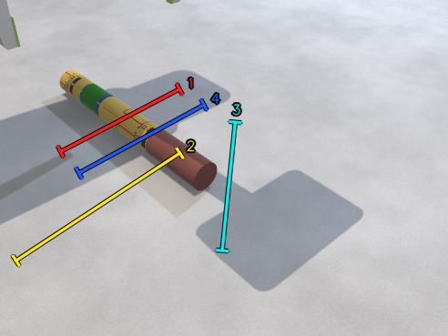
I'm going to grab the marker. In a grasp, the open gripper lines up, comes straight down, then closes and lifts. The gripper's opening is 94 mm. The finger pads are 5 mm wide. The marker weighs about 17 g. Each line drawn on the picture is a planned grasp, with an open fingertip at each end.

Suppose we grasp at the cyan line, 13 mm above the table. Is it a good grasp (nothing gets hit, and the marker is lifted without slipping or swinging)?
No.
